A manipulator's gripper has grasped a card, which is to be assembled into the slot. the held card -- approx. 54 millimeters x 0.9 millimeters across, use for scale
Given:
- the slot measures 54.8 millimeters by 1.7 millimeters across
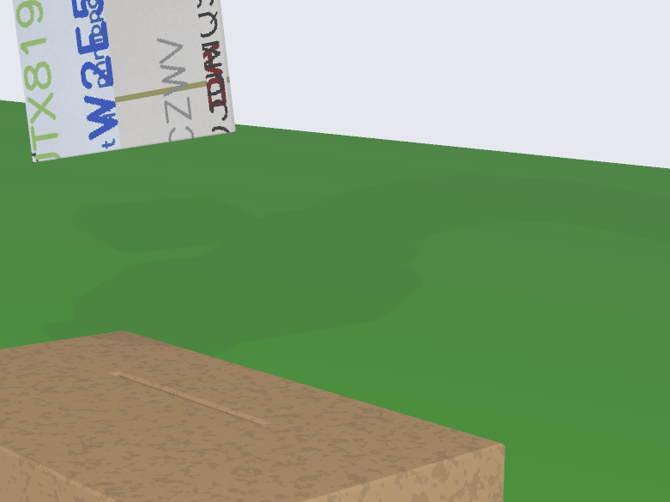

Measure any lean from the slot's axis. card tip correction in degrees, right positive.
-6.7

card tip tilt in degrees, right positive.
6.7

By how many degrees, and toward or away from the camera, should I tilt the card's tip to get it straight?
6.8 degrees, away from the camera.

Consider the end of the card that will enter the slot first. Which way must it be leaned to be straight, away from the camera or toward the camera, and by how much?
Away from the camera, 6.8°

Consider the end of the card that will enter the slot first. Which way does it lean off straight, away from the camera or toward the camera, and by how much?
Toward the camera, 6.8°

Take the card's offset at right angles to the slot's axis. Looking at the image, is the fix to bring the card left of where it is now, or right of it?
The fix is to bring it right.

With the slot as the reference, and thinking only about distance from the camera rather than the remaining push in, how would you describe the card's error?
Closer to the camera than the target

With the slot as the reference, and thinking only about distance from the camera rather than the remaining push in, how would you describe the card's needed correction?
Further from the camera

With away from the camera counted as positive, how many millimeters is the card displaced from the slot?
-18 mm
